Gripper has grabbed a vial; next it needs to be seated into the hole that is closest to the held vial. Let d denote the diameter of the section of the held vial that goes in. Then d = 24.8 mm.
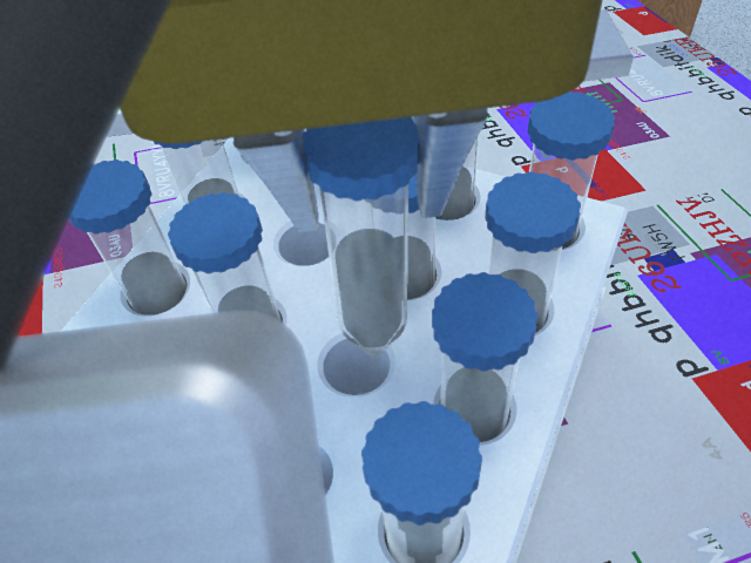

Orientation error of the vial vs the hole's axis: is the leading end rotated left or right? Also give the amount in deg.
left, 2 deg

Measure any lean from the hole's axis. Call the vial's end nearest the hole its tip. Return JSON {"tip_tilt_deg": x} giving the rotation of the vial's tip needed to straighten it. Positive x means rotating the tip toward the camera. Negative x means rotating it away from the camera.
{"tip_tilt_deg": 2}

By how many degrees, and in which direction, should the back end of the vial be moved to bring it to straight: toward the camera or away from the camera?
2°, away from the camera

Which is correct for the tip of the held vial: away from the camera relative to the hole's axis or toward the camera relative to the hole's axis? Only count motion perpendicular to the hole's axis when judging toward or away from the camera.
away

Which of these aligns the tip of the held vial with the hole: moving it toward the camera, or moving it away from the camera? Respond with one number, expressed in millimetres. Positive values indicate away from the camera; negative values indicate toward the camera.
-2.0
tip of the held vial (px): (374, 350)
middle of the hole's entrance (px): (356, 362)
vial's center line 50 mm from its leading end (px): (369, 270)
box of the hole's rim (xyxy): [322, 334, 389, 392]
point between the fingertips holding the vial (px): (368, 212)
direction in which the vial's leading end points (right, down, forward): [0.03, 0.60, 0.80]
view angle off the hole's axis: 32 deg
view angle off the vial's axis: 31 deg
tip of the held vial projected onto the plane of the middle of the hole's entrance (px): (375, 354)
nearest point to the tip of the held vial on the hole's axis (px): (355, 357)
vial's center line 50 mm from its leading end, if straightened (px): (364, 268)
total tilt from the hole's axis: 2 deg
